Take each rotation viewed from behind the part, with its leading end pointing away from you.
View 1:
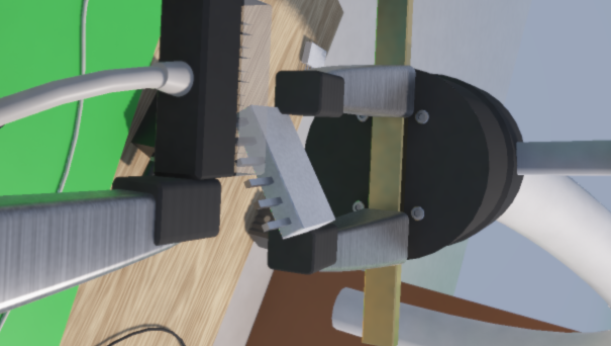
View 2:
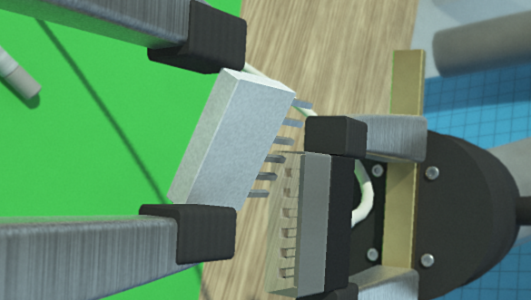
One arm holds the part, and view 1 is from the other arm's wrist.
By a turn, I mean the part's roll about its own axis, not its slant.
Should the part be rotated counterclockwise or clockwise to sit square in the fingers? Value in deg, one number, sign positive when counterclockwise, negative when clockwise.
29.0

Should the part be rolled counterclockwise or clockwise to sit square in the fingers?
Counterclockwise
